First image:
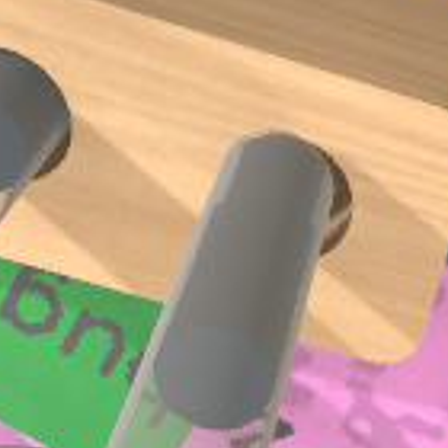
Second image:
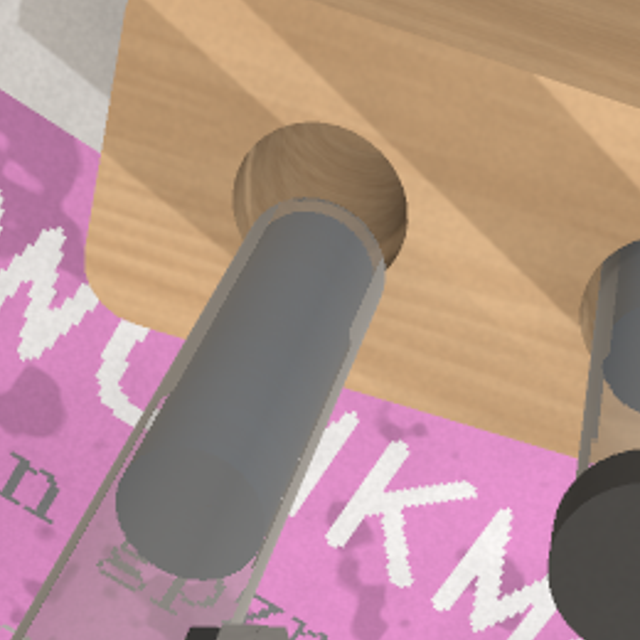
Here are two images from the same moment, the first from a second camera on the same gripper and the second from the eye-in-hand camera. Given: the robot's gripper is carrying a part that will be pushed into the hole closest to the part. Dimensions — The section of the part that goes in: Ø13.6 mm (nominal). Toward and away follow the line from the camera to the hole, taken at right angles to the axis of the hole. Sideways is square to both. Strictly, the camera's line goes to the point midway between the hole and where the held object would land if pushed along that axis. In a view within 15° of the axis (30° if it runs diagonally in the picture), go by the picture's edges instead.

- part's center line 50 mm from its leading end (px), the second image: [186, 522]
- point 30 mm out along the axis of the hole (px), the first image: [239, 311]
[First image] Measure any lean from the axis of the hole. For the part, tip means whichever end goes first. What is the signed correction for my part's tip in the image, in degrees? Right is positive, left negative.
2°
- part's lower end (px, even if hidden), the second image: [316, 263]
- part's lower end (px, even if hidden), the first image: [277, 181]
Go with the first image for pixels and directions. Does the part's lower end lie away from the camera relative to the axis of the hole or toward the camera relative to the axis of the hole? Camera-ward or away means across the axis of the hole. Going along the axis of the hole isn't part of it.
toward
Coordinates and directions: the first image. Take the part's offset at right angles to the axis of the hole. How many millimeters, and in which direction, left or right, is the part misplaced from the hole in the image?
1.6 mm, left
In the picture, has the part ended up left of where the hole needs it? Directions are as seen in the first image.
Yes
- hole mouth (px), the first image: [285, 200]
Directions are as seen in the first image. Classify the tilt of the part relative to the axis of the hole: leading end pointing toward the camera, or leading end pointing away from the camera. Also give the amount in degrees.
away, 1°
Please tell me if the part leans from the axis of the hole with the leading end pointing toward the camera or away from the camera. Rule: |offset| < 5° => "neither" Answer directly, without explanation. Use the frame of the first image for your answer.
neither
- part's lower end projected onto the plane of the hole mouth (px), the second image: [322, 248]
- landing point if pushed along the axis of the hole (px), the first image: [282, 170]
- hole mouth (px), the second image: [320, 209]
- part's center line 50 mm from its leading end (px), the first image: [212, 384]
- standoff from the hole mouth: 3.6 mm
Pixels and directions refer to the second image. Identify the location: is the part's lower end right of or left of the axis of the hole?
right
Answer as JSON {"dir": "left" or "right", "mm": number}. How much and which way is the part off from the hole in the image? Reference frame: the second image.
{"dir": "right", "mm": 1.5}
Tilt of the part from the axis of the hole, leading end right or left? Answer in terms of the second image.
right
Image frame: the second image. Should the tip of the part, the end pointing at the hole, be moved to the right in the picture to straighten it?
No
